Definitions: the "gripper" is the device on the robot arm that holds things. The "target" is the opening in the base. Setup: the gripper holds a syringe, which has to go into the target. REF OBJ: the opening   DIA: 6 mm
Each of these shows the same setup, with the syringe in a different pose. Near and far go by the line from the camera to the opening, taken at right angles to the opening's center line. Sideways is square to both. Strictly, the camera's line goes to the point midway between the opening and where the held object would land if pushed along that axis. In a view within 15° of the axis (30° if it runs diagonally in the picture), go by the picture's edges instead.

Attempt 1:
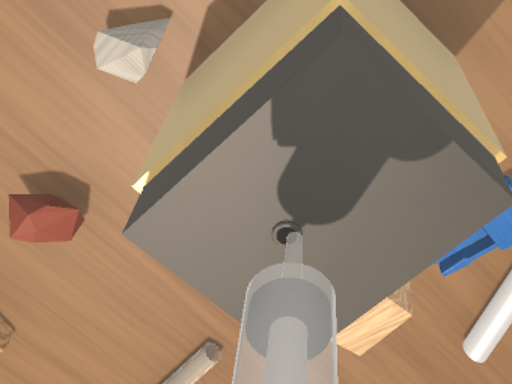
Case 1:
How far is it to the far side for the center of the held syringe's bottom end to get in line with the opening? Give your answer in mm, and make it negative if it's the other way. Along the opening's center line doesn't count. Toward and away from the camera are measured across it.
+2.2
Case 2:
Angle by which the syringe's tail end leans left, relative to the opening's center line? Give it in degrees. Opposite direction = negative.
0
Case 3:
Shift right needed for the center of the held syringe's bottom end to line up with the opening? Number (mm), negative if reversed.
-2.2
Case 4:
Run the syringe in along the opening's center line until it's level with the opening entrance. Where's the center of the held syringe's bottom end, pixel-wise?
[295, 229]
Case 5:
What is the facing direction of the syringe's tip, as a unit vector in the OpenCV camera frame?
[0.01, -0.36, 0.93]

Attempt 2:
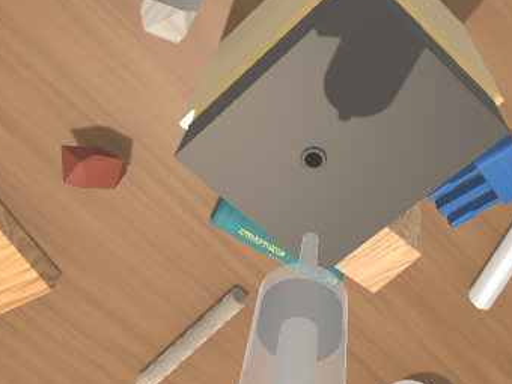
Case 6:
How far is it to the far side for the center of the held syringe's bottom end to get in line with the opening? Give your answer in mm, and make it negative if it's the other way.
-1.4
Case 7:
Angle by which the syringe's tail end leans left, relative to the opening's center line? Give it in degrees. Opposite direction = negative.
+2
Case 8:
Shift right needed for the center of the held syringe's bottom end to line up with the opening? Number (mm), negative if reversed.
-0.8
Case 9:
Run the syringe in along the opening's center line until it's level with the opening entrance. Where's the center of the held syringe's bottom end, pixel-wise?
[315, 163]
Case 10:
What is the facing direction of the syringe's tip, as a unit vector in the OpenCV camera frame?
[0.07, -0.36, 0.93]

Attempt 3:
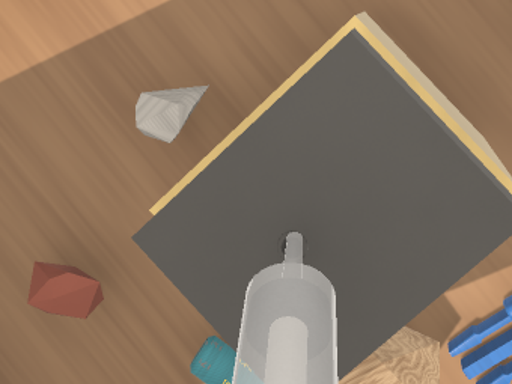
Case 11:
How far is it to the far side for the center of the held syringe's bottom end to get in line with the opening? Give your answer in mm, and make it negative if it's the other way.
+3.3
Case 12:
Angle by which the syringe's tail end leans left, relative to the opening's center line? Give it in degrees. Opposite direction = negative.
-12
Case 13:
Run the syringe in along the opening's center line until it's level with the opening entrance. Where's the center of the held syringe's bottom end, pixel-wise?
[295, 236]
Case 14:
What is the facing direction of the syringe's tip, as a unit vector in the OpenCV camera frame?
[0.01, -0.36, 0.93]

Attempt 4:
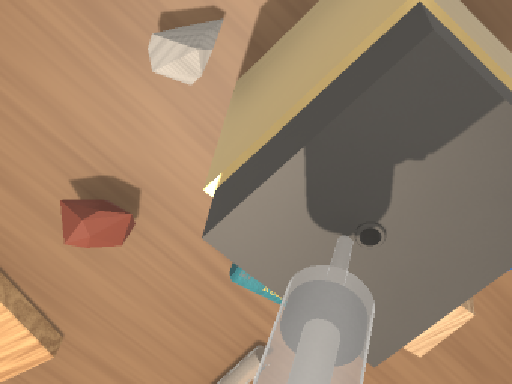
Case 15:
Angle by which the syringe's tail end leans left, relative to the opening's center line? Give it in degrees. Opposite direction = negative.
+11
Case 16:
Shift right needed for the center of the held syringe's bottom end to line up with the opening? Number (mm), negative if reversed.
+6.8
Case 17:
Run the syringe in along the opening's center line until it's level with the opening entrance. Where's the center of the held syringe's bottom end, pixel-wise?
[345, 237]
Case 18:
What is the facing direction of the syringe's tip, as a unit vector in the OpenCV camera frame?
[0.21, -0.35, 0.91]

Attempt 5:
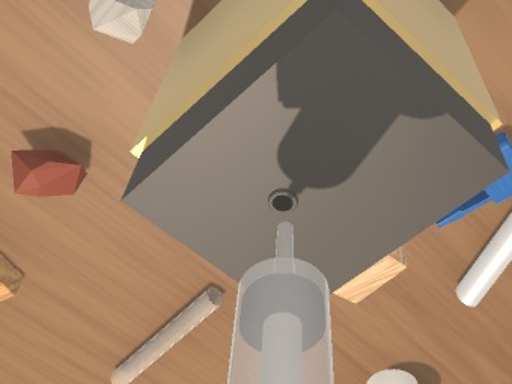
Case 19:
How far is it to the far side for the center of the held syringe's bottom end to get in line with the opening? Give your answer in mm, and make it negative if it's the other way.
-0.1
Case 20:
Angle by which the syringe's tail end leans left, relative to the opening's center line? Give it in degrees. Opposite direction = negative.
-2
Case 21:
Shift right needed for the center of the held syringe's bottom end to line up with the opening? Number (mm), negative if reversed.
-1.3
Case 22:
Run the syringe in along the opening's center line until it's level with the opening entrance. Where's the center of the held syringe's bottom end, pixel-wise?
[287, 203]
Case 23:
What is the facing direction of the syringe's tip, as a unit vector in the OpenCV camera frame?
[-0.02, -0.42, 0.91]

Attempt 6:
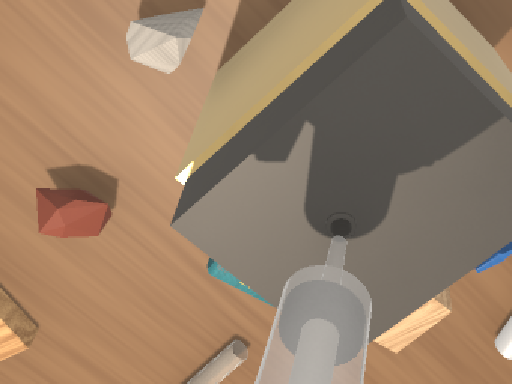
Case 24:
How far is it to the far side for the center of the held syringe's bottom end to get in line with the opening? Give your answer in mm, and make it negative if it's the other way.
-4.2
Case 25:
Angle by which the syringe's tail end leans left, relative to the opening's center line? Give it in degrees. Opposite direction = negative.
+9
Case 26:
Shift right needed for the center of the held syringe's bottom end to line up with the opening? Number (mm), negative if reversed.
+0.6
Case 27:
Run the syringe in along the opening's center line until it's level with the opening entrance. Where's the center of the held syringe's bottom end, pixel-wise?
[339, 240]
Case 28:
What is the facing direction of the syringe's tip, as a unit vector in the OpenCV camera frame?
[0.17, -0.35, 0.92]

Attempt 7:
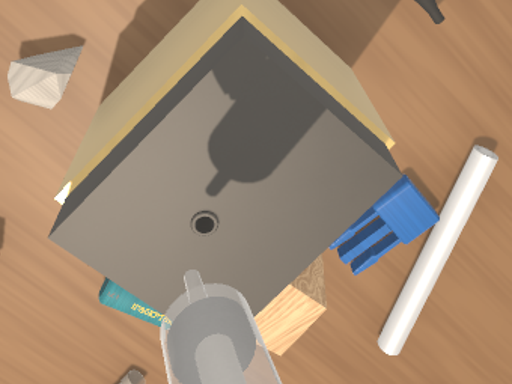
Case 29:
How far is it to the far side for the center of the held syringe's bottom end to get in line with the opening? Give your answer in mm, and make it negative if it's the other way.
-0.5
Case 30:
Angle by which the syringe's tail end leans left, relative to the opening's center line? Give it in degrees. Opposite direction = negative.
-11
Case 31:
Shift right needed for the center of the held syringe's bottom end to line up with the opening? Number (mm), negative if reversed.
+2.8
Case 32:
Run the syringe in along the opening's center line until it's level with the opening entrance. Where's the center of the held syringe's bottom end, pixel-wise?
[195, 226]
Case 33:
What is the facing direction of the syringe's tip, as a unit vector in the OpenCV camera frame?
[-0.34, -0.18, 0.92]

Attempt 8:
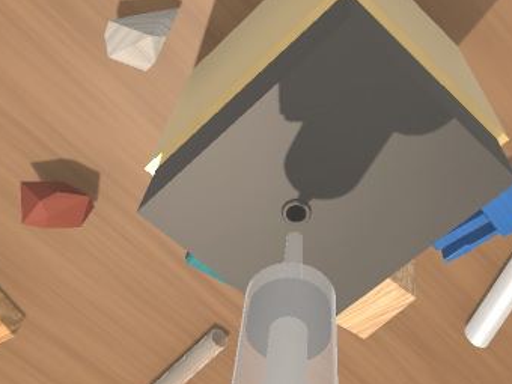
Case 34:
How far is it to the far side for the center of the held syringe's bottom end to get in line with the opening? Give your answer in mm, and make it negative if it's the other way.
0.0
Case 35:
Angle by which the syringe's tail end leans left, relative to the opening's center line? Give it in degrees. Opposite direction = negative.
0
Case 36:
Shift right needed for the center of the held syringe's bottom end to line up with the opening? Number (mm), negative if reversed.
0.0
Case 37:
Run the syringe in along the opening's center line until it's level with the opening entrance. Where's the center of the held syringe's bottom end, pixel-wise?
[296, 213]
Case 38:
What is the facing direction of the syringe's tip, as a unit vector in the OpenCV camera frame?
[0.01, -0.36, 0.93]
